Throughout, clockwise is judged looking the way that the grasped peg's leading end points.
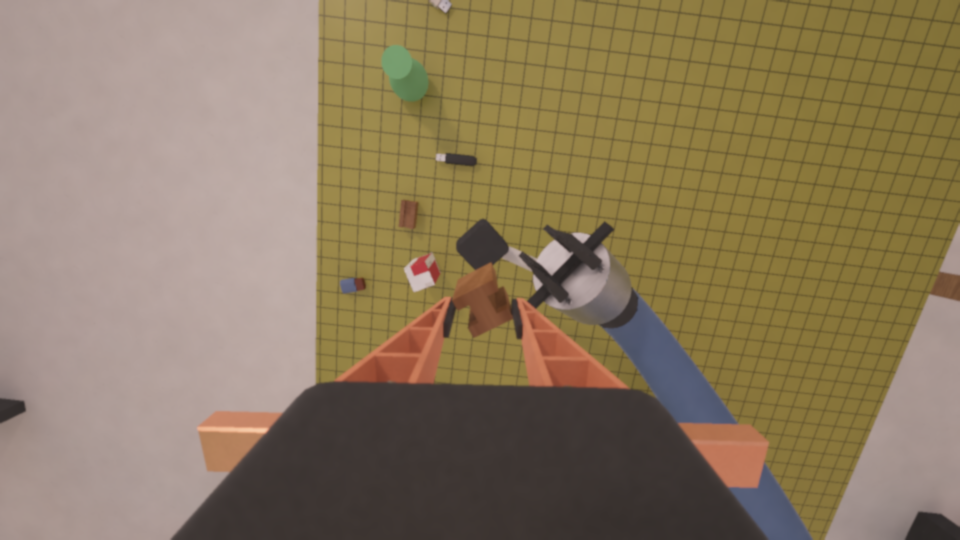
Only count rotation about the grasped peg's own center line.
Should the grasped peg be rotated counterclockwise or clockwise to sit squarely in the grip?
Clockwise
